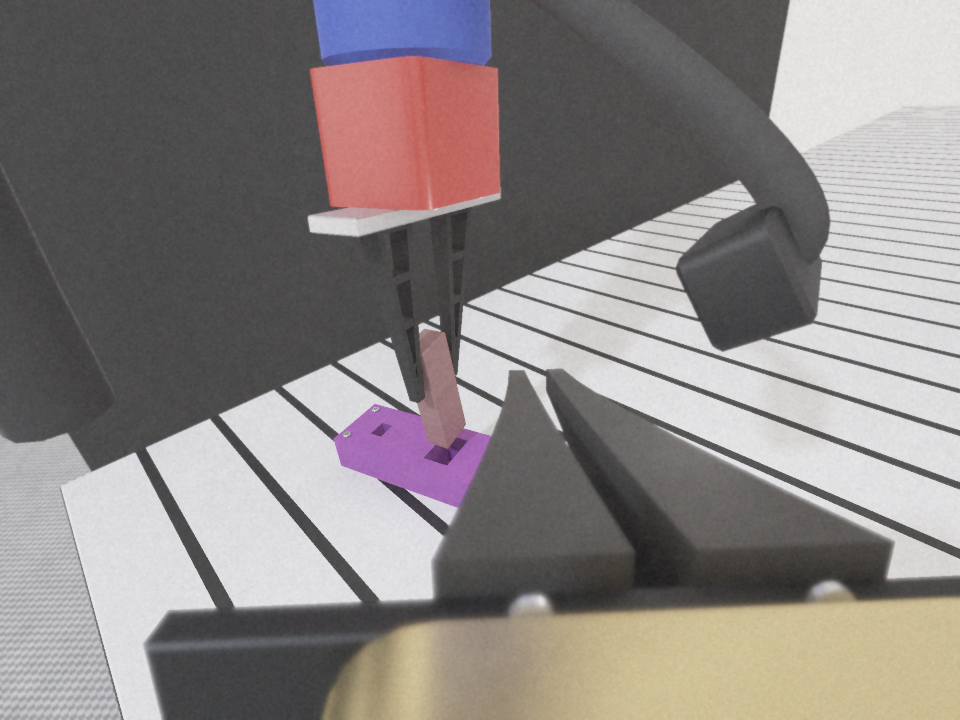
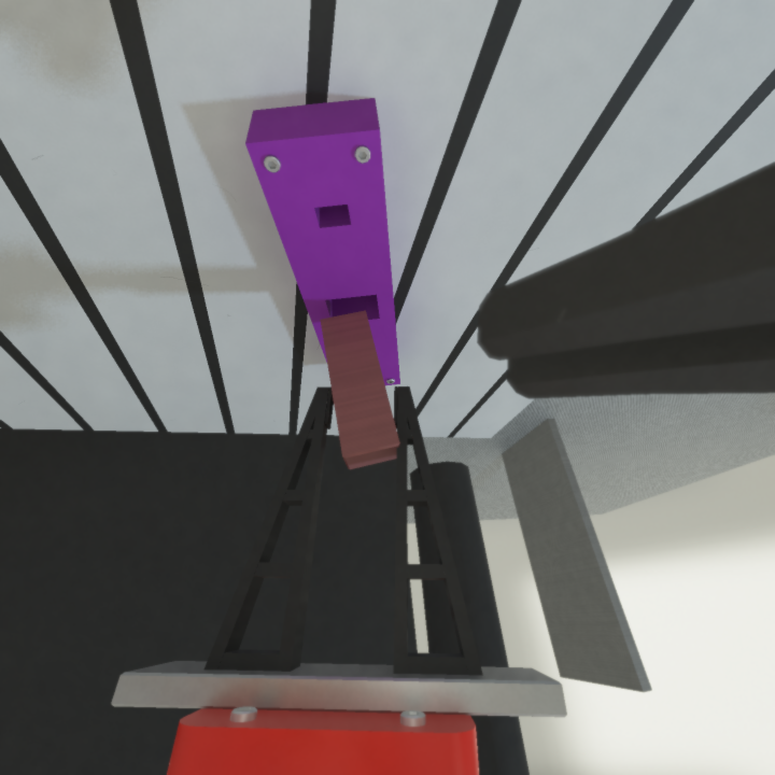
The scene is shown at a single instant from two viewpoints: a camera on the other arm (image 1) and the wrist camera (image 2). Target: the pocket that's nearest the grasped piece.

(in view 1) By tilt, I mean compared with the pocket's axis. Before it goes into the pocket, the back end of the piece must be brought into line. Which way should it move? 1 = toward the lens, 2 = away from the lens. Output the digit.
2
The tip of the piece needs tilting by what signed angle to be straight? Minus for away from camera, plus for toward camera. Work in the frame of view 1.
+6°
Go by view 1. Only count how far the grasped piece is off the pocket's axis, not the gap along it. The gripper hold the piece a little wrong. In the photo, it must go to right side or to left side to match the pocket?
Left side
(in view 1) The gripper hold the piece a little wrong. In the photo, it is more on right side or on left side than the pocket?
Right side
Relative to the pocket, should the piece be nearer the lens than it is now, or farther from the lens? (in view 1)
Nearer
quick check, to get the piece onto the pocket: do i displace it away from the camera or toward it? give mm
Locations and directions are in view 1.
toward the camera, 3.2 mm
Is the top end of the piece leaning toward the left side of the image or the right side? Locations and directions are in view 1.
Left side
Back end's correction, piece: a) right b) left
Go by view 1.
a
